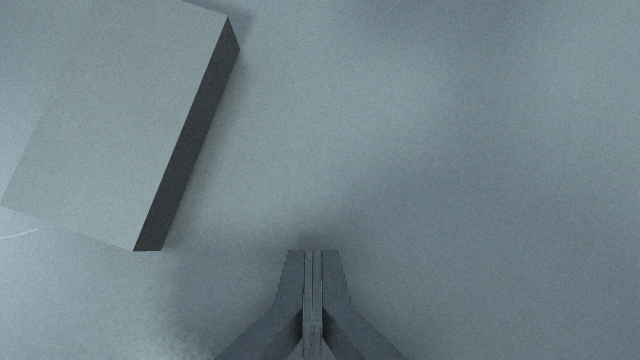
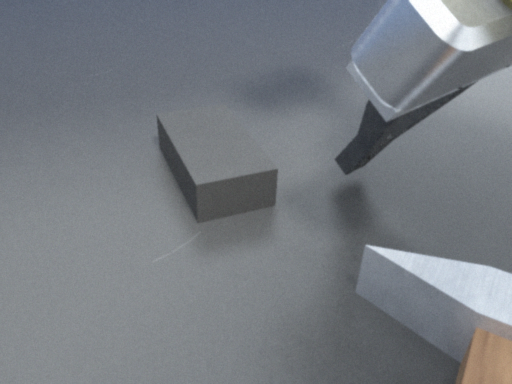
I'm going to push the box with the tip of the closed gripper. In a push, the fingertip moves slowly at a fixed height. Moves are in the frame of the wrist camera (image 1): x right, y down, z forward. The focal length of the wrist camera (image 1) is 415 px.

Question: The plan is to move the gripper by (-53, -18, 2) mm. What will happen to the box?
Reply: It slides, and turns clockwise by about 25° (seen from above).
